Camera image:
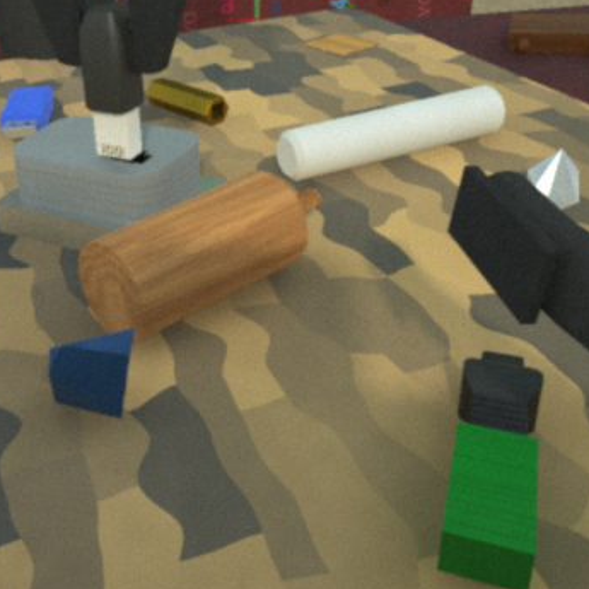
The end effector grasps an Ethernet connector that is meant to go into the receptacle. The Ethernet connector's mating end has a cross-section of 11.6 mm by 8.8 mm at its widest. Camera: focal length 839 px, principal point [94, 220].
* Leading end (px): [119, 153]
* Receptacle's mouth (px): [130, 157]
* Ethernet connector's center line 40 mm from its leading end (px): [107, 19]
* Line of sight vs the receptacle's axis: 67 degrees
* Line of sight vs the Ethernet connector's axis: 67 degrees
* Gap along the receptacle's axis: 3.5 mm
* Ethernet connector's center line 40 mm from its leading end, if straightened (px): [107, 19]
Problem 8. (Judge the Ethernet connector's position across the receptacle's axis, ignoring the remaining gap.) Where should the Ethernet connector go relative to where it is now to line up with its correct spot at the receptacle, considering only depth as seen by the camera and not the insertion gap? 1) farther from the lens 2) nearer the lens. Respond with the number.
1
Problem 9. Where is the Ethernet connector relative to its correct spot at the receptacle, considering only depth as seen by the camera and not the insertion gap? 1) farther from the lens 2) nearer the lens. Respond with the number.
2
